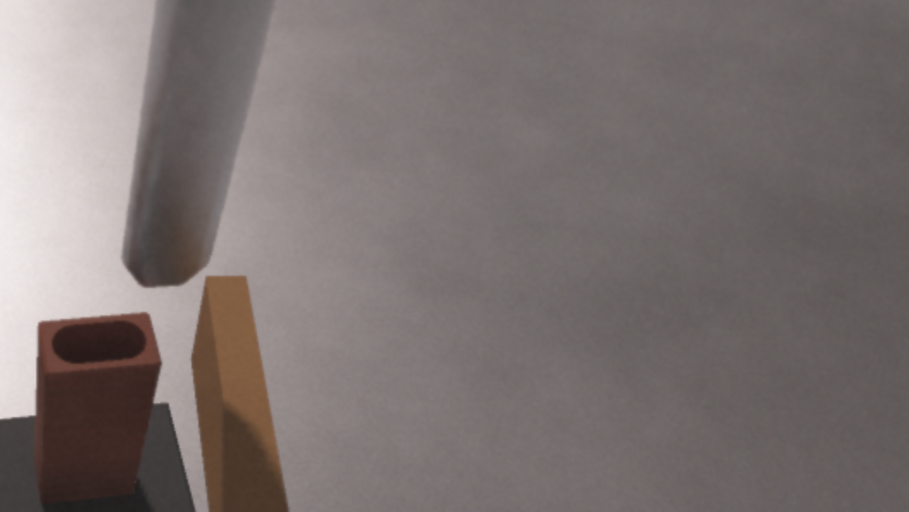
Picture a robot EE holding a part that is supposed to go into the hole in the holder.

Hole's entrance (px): (99, 341)
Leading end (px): (161, 278)
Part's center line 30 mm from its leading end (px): (199, 85)
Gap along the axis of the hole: 10.8 mm
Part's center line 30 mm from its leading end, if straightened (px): (199, 85)
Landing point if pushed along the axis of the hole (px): (151, 329)

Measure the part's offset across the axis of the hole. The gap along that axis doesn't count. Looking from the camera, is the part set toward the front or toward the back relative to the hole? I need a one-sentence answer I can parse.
It is set toward the back.

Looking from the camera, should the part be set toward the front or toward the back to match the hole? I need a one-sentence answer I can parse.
It should be set toward the front.
